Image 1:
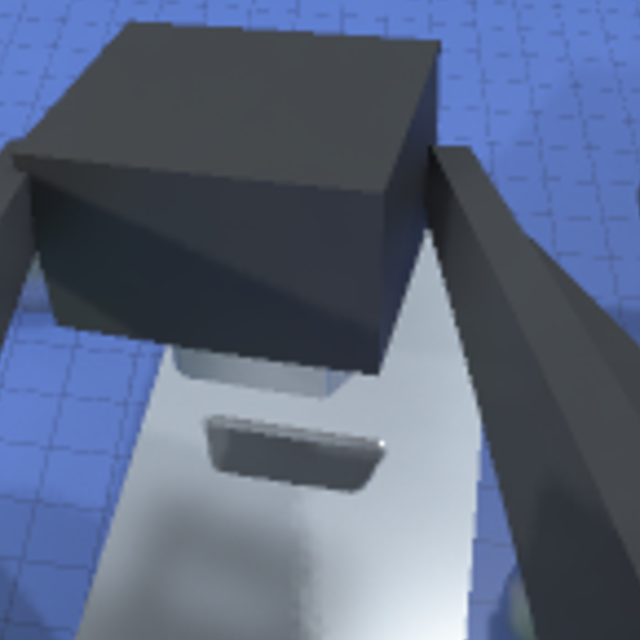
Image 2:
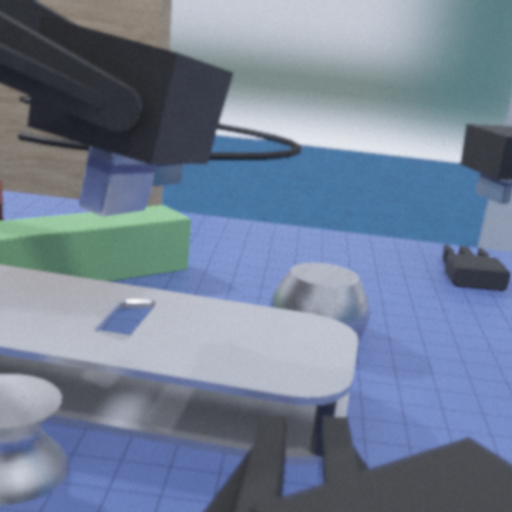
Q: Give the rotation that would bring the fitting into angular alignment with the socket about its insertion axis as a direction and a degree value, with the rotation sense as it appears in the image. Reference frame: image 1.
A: anticlockwise 7 deg
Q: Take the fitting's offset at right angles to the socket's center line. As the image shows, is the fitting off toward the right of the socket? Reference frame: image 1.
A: No
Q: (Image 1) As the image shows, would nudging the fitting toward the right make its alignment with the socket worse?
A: No
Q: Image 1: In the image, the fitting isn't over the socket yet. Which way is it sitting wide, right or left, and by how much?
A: Left, 6 mm
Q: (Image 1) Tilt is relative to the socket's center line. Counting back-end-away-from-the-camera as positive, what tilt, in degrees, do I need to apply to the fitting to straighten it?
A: -9 degrees
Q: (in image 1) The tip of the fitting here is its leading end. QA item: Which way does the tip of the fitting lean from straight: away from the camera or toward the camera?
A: The tip leans 9° toward the camera.
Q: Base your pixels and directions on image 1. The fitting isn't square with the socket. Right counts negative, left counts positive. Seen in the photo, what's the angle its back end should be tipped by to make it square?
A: -7°
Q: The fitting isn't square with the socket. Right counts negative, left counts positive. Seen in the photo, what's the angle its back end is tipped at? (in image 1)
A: 7°
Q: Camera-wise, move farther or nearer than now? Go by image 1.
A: Farther
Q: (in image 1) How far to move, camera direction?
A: 6 mm away from the camera.
